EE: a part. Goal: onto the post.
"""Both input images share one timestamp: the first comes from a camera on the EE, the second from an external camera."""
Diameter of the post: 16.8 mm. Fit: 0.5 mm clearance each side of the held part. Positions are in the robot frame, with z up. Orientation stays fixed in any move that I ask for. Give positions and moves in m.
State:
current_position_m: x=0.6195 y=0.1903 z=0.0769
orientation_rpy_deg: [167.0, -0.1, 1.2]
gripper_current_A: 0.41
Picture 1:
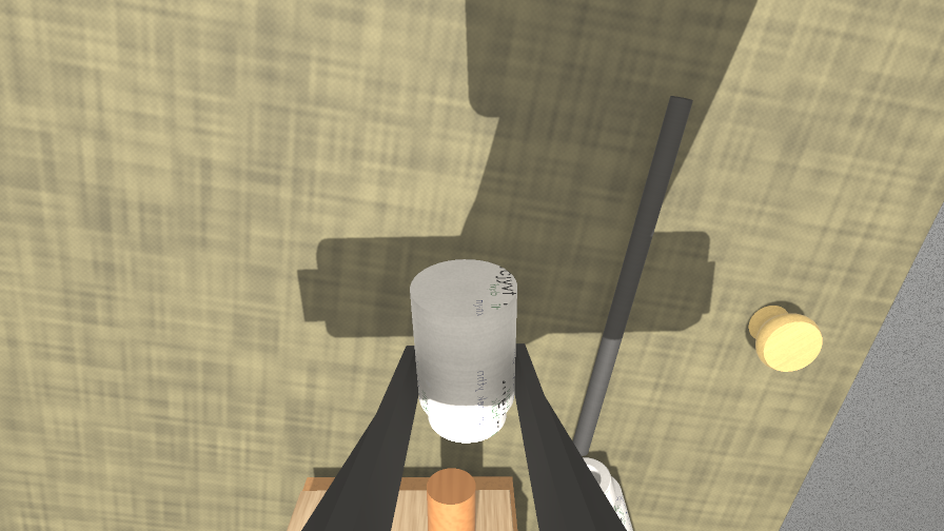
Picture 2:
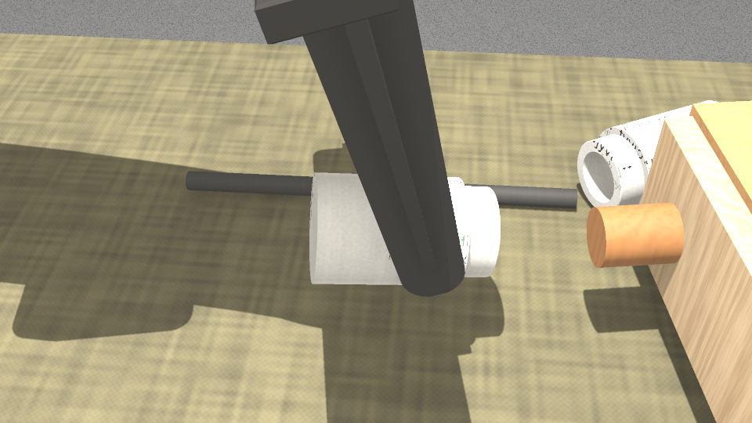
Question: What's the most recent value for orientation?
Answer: [167.0, -0.1, 1.2]
